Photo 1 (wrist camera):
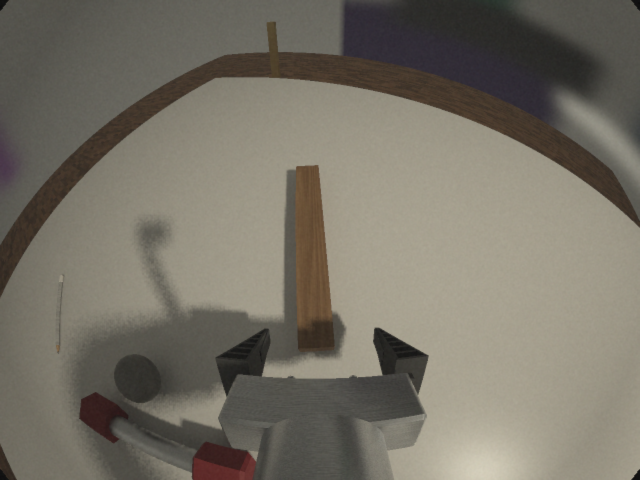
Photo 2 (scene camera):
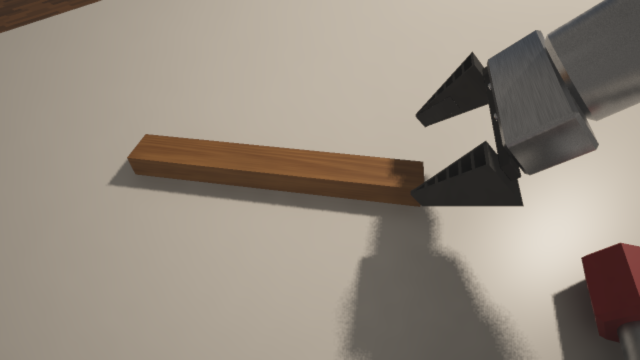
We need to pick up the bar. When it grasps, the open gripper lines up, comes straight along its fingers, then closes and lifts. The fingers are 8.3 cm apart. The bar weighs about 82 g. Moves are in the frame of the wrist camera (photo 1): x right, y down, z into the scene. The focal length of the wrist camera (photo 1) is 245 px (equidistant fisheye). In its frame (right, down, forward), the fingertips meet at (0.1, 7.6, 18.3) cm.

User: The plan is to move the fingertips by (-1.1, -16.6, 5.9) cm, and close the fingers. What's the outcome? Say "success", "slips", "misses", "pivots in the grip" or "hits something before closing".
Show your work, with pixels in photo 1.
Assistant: Open fingertips: (271, 154) and (351, 153)
Their height above the table: 8.0 cm
Way in: clear.
Between the pads: nothing. They close 7.9 cm short of it.
Answer: misses
